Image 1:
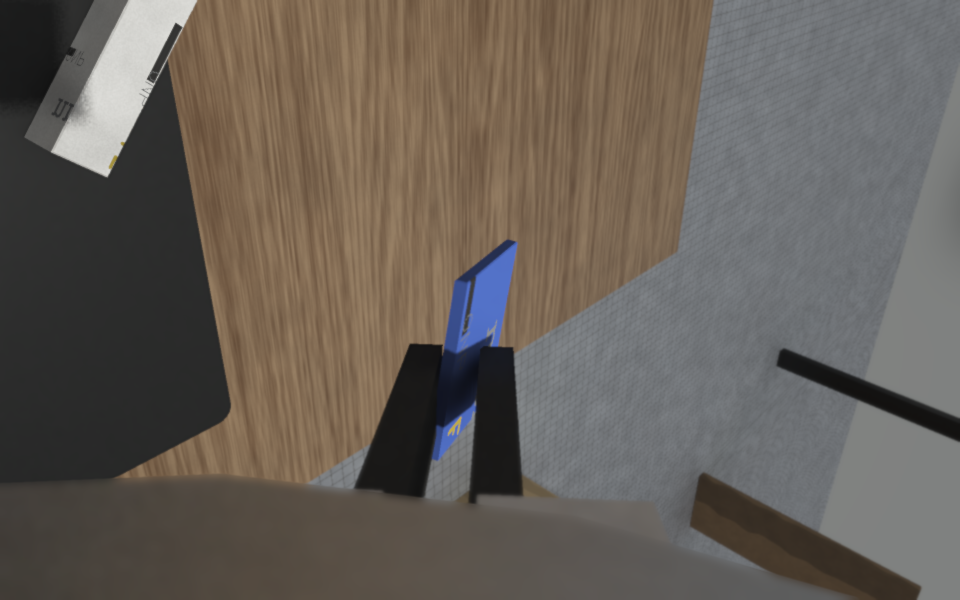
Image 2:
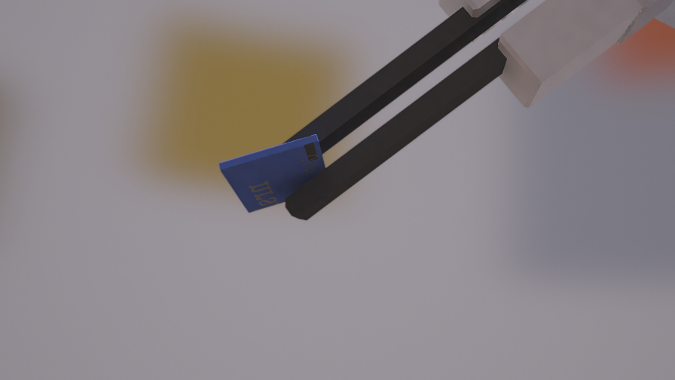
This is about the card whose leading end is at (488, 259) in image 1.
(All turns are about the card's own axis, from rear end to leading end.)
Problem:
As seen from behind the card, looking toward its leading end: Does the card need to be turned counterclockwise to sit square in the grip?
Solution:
no
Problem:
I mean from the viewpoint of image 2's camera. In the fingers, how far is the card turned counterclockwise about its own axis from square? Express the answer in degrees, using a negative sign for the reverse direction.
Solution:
-19
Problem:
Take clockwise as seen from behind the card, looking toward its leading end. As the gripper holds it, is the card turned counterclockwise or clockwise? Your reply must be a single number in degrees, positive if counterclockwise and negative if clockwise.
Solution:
19
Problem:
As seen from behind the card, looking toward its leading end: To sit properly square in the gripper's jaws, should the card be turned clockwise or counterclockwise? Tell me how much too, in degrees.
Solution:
19 deg clockwise
